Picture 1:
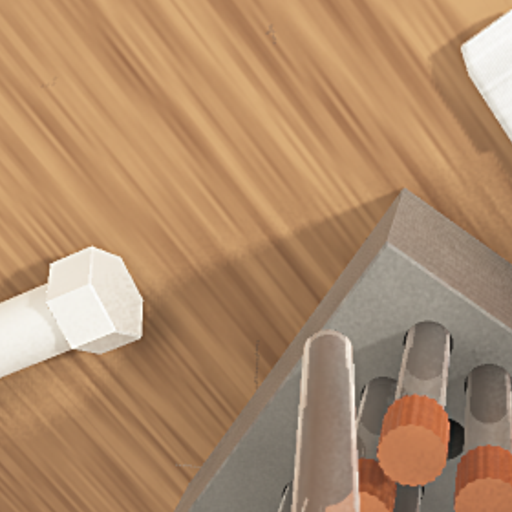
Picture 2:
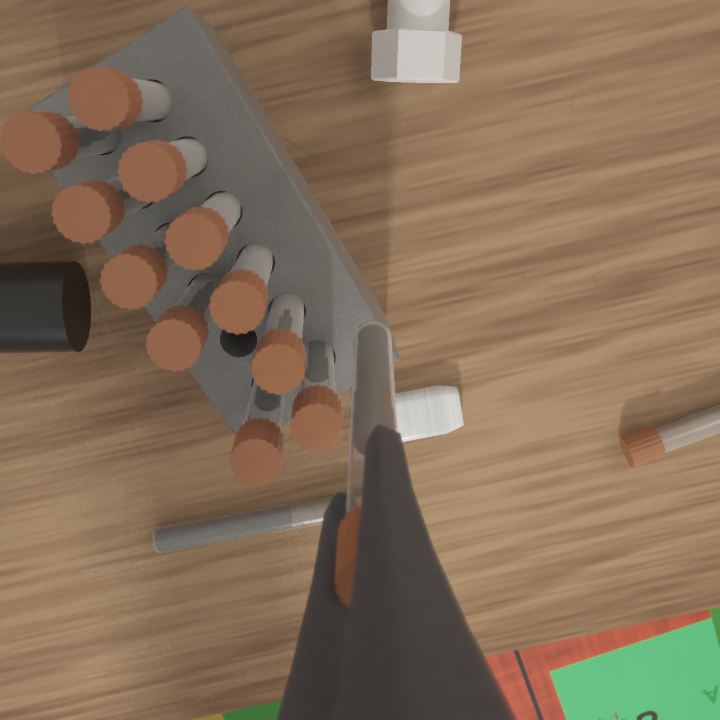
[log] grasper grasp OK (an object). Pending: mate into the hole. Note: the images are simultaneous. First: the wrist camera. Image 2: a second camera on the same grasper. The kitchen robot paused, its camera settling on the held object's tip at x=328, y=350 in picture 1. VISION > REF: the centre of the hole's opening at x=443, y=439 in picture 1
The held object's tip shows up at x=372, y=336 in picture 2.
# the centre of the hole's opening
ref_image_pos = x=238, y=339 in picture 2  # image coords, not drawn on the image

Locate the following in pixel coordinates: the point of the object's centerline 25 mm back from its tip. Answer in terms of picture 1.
x=327, y=411

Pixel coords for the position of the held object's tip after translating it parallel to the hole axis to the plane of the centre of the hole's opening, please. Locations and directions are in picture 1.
x=344, y=308

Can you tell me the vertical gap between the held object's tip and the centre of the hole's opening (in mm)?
22.4

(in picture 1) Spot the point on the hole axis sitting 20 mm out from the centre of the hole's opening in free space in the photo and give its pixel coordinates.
x=439, y=486

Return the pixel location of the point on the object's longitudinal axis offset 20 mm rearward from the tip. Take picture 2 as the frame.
x=373, y=373

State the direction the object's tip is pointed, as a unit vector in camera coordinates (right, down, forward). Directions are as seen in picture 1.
[0.01, -0.43, 0.91]

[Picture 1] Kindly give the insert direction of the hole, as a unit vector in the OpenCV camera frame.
[0.15, -0.42, 0.90]

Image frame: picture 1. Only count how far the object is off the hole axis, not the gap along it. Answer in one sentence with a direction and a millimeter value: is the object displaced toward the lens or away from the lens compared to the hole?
It is displaced 24.1 mm toward the lens.

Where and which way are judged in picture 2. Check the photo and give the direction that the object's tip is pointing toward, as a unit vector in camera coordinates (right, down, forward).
[0.01, -0.43, 0.91]

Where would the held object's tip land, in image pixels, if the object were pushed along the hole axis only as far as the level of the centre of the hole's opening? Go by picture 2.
x=367, y=312

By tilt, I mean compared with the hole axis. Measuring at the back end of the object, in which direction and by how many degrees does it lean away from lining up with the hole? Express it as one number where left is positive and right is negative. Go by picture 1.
-8°

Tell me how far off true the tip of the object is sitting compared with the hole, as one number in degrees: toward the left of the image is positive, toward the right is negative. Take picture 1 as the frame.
8°

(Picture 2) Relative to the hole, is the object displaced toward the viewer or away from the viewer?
Toward the viewer

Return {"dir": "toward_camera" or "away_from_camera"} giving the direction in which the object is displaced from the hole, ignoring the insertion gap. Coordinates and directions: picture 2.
{"dir": "toward_camera"}

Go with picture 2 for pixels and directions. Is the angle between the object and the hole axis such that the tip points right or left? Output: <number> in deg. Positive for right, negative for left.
3

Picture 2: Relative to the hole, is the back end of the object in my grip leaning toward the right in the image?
No

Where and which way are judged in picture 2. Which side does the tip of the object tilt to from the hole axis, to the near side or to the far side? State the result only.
Near side
